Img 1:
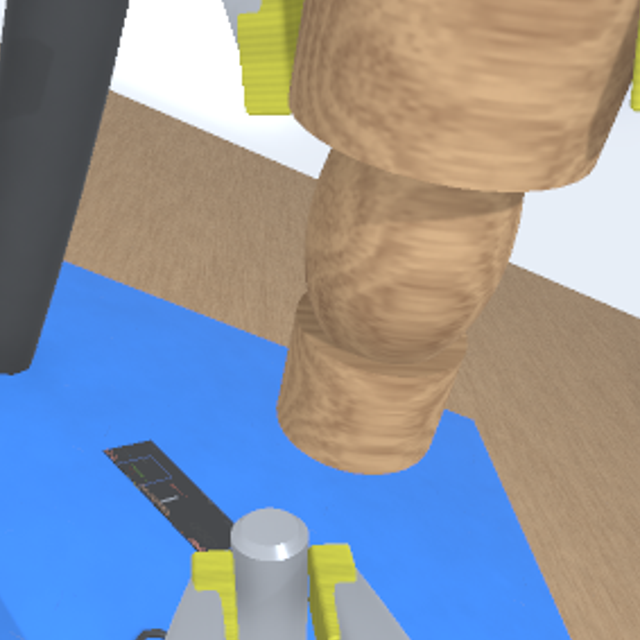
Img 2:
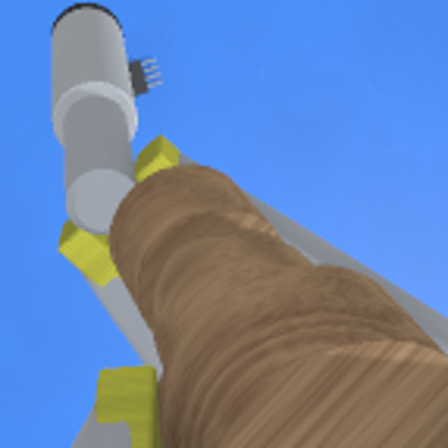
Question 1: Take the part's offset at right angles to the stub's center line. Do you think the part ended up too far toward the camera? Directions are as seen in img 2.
Yes

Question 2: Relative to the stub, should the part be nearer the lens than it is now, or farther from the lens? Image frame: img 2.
Farther

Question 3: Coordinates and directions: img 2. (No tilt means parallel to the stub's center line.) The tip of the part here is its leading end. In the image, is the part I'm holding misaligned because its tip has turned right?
No

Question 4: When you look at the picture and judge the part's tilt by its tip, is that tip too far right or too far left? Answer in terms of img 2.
The tip is too far left.

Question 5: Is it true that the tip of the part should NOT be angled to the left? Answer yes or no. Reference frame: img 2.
yes

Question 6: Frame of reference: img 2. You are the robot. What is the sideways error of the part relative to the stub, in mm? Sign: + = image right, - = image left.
+13.9 mm

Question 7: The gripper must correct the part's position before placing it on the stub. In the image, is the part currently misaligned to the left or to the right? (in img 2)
To the right
